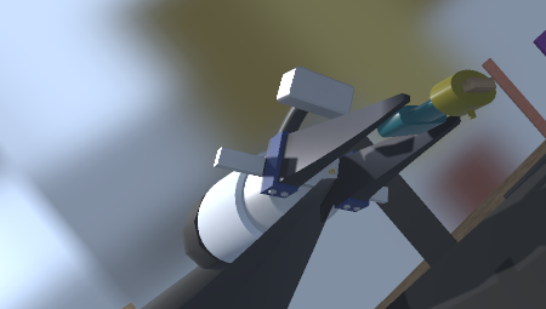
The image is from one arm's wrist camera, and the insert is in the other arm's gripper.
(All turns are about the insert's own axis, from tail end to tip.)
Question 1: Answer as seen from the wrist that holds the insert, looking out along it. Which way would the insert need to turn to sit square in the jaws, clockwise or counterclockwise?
counterclockwise

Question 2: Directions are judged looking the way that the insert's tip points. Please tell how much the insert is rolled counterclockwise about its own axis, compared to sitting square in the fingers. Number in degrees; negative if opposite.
-21

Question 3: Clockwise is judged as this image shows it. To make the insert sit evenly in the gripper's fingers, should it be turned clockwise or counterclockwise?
clockwise

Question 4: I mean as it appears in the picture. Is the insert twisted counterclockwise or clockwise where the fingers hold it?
counterclockwise
